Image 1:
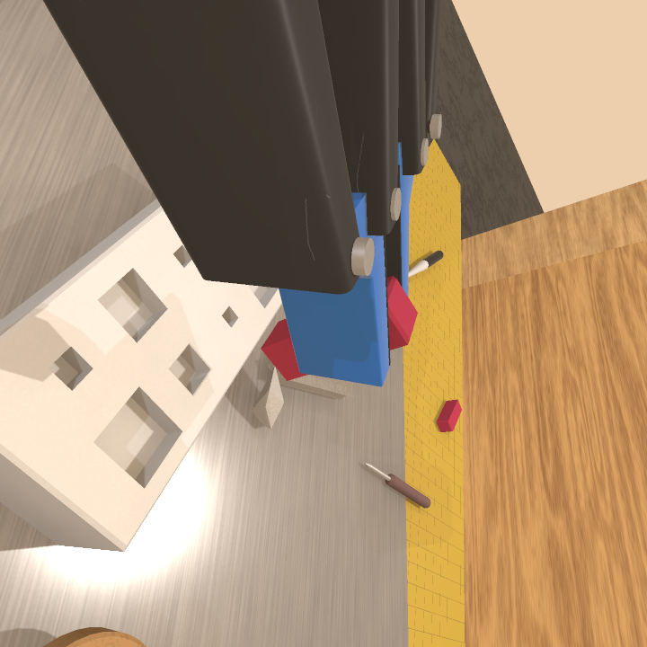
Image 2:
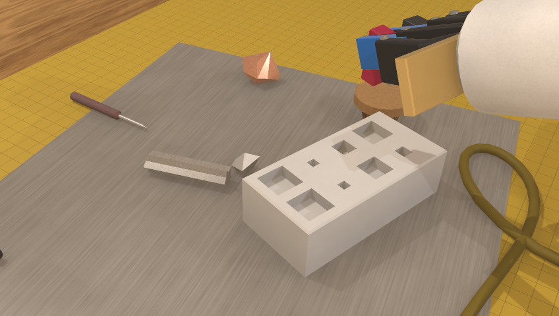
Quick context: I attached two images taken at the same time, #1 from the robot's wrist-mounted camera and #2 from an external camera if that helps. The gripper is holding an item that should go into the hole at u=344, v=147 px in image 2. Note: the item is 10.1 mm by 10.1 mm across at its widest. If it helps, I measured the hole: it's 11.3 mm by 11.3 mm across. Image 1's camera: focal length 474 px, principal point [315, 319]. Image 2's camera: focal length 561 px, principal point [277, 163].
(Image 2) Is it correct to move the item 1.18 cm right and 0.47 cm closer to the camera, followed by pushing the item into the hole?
No. That move goes the wrong way. Tilt the item's back end 2° left and 4° farther from the camera, pivoting on its leading end. Twist it 2° counterclockwise, as seen from its back end. Move the item 1.18 cm left and 0.47 cm closer to the camera. Then guide it straight in.

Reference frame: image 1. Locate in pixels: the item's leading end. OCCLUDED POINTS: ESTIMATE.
[280, 351]

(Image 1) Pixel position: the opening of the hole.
[191, 369]

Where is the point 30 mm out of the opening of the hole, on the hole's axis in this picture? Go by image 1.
[262, 351]

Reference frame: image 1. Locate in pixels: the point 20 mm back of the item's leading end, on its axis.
[349, 327]

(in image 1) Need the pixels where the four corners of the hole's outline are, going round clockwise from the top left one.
[189, 343], [211, 369], [193, 394], [170, 368]

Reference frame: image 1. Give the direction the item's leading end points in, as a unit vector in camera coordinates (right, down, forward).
[-0.76, 0.29, 0.58]

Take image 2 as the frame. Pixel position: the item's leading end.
[373, 80]

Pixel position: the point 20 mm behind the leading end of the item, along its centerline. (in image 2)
[379, 50]

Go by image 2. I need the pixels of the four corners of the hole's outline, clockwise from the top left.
[331, 146], [344, 139], [356, 148], [344, 154]

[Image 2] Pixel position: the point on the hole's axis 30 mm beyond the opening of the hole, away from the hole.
[349, 106]

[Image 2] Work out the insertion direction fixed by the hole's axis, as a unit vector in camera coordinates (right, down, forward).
[-0.03, 0.78, 0.62]

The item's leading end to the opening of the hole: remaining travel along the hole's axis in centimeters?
4.68 cm

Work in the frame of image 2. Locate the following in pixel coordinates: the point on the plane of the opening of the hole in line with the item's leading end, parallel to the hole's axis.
[363, 145]

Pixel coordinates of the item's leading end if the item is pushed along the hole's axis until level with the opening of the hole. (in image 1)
[158, 381]
